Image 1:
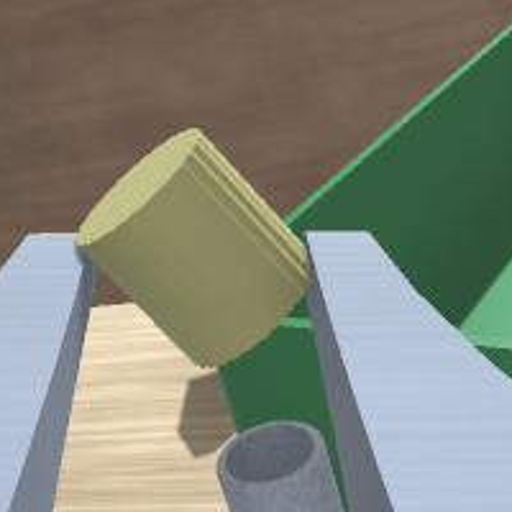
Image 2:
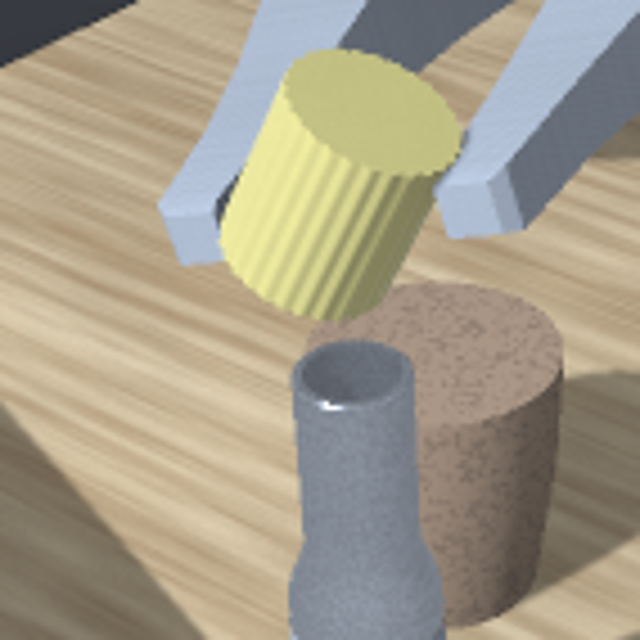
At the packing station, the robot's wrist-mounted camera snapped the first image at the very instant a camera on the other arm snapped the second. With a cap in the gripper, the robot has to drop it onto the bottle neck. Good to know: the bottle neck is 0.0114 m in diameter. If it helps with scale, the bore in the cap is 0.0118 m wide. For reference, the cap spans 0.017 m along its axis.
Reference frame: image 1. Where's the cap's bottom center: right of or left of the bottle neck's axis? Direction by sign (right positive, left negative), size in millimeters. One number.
2.6
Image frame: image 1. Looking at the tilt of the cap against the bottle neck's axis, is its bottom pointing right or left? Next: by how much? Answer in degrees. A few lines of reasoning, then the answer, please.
Bottom at [252, 307]
10 mm back along its center line: [185, 237]
If it were straight, that would be at [225, 217]
The difference has a component of 44.1 px left
At about 10.34 px/mm, that's 44.1 / 10.34 = 4.3 mm
Its tail end leans asin(4.3 / 10) = 25° that way, so its bottom points right
So: Right, 25 degrees
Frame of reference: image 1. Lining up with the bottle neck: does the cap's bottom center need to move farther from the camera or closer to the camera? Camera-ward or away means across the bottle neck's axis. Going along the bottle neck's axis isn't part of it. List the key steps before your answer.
Image 1: bottom at [252, 307], bottle neck at [269, 453]
Image 2: bottom at [304, 255], bottle neck at [352, 372]
Let g be the gap along the axis, d the offset away from image 1's camera, and s the offset to the right in image 1
s ≈ 2.6 mm
In image 1 it looks 14.0 mm out along the axis: 0.83 g + 0.56 d - 0.01 s = 14.0
In image 2 it looks 10.5 mm out along the axis: 0.83 g - 0.54 d + 0.17 s = 10.5
Solving: g = 14.5 mm, d = 3.6 mm
So: Closer
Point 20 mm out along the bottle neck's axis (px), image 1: [216, 280]
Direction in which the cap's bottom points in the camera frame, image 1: [0.66, 0.71, 0.27]
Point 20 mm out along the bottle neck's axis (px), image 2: [340, 183]
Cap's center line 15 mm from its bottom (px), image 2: [365, 129]
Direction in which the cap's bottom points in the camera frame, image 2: [-0.38, 0.70, 0.60]
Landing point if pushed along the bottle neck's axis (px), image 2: [314, 390]
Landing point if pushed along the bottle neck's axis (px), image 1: [287, 426]
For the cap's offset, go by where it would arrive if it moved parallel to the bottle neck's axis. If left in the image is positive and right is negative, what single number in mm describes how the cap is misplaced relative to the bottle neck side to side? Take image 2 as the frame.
+3.6 mm
